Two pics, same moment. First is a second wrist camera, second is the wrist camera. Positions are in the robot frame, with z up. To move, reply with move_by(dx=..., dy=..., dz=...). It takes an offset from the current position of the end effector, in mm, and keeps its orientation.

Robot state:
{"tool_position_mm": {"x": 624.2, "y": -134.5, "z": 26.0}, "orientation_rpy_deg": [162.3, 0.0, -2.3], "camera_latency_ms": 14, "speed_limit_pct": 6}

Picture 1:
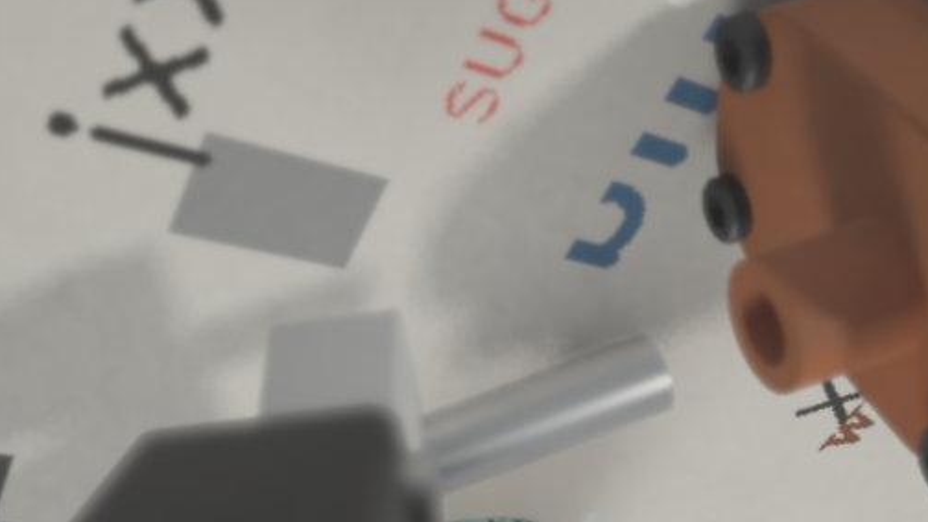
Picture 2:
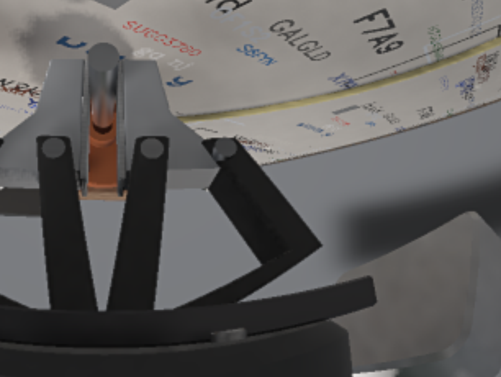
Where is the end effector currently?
{"x": 624.2, "y": -134.5, "z": 26.0}

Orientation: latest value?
[162.3, 0.0, -2.3]
